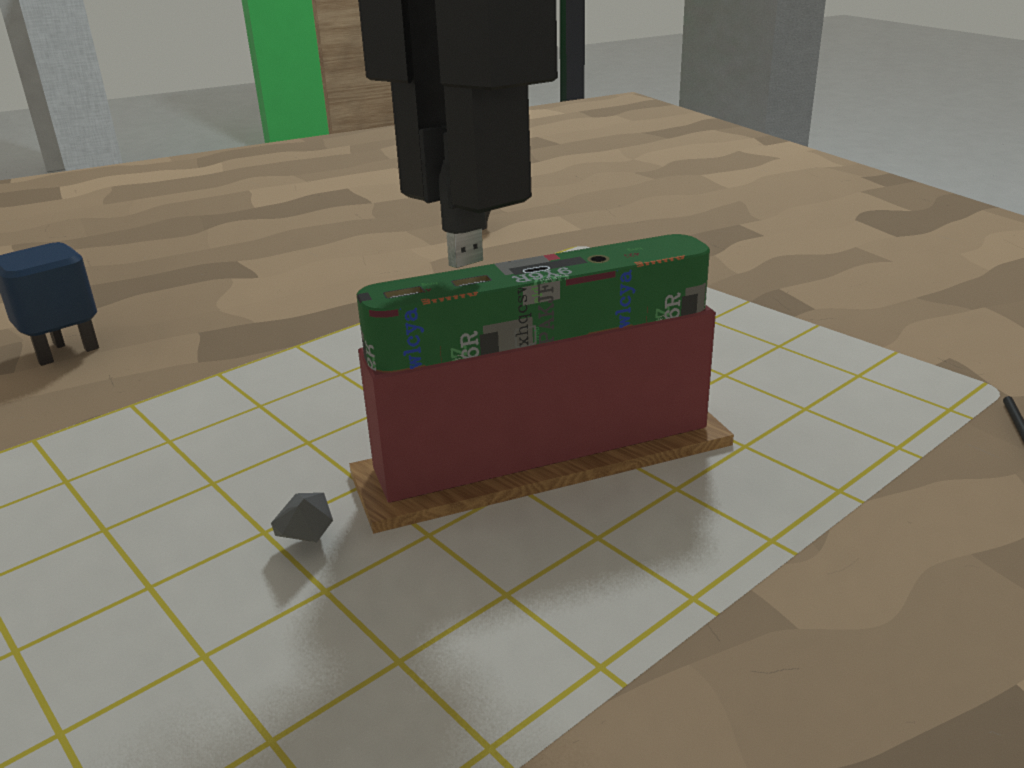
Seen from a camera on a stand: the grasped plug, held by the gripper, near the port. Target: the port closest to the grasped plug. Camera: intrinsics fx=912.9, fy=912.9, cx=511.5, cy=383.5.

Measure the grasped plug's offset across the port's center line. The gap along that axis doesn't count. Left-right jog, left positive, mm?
-1.5 mm
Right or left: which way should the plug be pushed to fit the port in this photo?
It should be pushed to the right.
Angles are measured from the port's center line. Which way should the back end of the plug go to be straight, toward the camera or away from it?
Toward the camera, by 5°.
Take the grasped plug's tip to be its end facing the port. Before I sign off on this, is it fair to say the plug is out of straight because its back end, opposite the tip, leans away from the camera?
Yes
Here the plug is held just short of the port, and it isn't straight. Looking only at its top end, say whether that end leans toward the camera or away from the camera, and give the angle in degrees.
Away from the camera, 5°
